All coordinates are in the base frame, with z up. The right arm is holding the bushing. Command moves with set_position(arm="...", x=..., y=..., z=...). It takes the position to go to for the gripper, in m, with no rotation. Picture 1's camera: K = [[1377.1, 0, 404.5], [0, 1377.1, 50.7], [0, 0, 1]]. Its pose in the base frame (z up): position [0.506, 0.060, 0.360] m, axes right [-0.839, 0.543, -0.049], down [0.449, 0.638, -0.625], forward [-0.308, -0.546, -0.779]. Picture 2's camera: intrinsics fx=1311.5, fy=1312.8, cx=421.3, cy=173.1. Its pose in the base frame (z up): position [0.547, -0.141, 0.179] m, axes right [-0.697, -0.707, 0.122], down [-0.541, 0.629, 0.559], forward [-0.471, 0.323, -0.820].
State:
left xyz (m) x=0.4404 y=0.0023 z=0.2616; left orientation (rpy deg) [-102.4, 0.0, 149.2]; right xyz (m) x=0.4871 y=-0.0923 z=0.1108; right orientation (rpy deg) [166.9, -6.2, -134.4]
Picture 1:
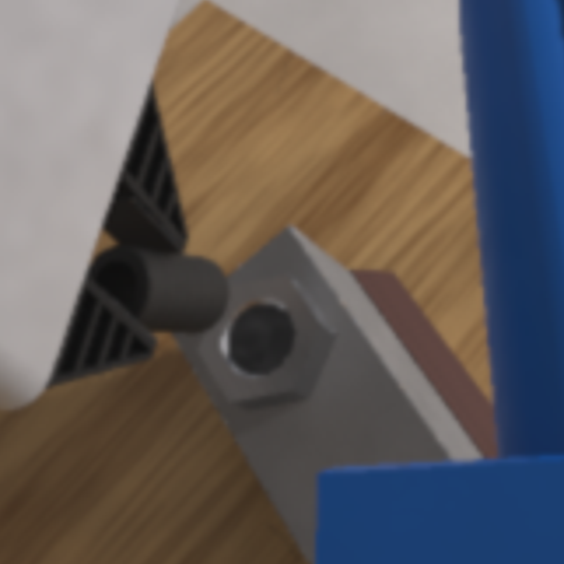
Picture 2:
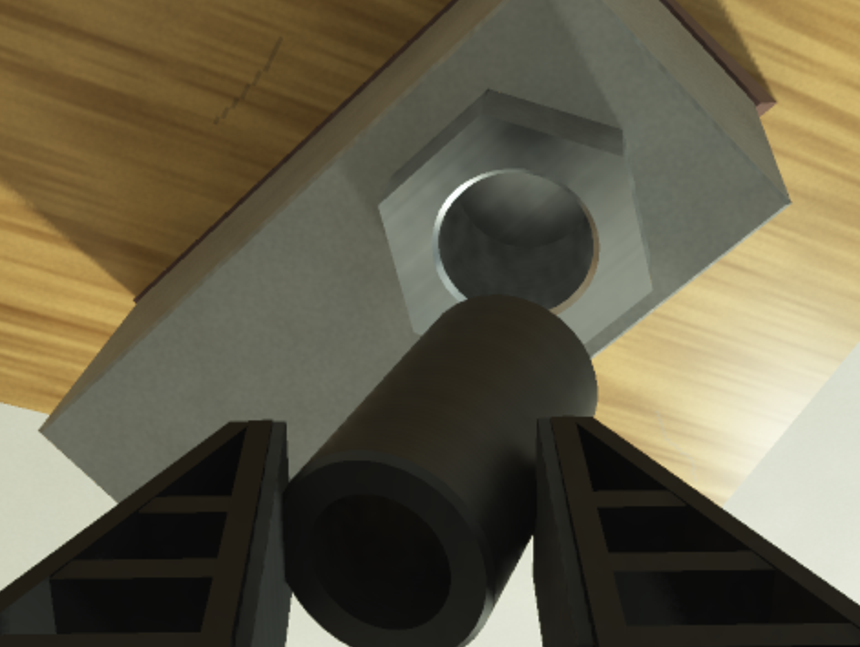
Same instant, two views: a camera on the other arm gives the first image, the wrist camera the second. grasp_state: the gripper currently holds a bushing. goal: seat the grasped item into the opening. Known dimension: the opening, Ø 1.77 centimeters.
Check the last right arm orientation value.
[166.9, -6.2, -134.4]
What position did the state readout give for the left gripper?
x=0.4404 y=0.0023 z=0.2616
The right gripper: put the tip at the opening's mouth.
set_position(arm="right", x=0.4765, y=-0.0911, z=0.0806)
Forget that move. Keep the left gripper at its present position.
set_position(arm="left", x=0.4404, y=0.0023, z=0.2616)
